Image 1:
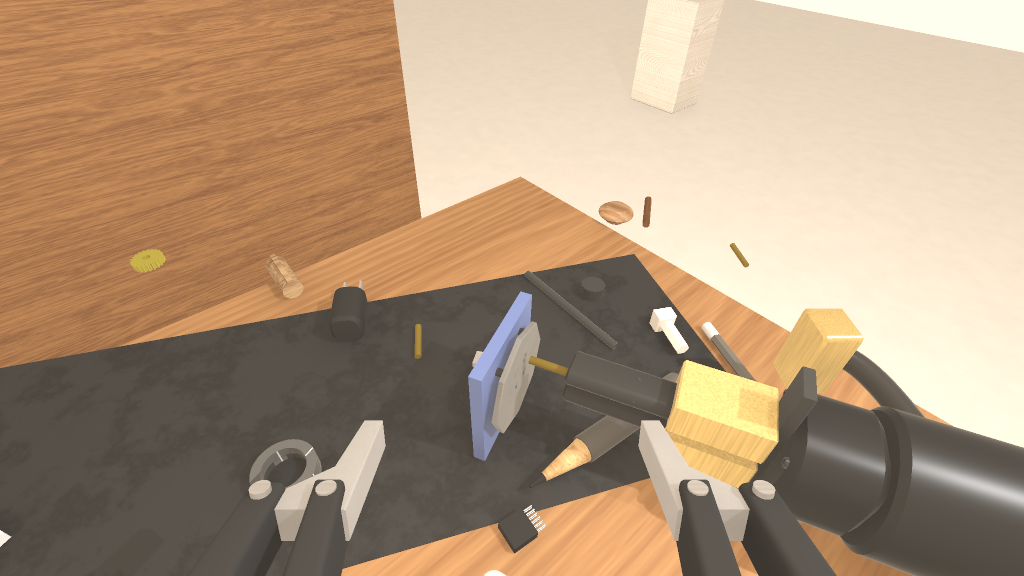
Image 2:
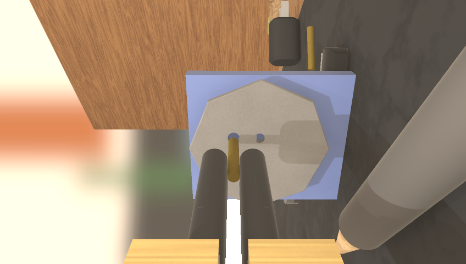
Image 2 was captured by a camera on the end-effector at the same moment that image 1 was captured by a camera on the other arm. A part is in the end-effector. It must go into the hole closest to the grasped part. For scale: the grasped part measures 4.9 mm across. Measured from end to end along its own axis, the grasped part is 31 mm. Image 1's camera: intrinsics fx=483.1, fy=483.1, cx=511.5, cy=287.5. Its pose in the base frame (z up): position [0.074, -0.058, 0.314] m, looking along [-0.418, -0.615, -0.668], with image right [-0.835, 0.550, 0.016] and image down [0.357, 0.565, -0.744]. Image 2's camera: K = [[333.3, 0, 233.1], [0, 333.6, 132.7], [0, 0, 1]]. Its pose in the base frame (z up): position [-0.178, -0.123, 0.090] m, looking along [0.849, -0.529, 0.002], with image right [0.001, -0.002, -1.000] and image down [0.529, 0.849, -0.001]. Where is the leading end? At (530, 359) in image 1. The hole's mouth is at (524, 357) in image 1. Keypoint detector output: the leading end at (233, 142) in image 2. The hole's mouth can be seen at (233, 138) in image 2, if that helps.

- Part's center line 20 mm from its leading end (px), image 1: (561, 370)
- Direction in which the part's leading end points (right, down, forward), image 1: [-0.92, -0.28, 0.28]
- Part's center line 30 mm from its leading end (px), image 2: (233, 175)
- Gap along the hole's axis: 3.5 mm
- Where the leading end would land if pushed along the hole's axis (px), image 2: (233, 138)
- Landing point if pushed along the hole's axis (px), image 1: (524, 357)
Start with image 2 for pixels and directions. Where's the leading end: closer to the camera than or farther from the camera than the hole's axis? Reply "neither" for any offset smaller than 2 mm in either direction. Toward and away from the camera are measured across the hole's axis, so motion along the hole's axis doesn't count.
neither
